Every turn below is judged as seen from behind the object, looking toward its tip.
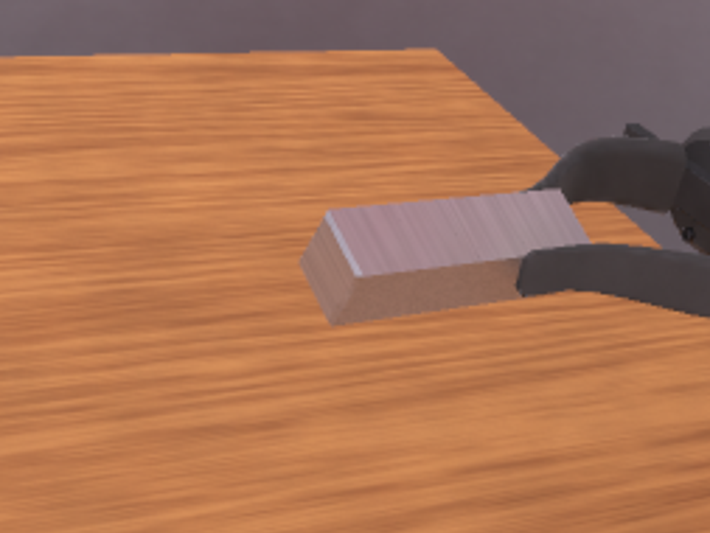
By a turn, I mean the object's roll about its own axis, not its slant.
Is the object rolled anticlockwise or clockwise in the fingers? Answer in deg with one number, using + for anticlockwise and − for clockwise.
+23
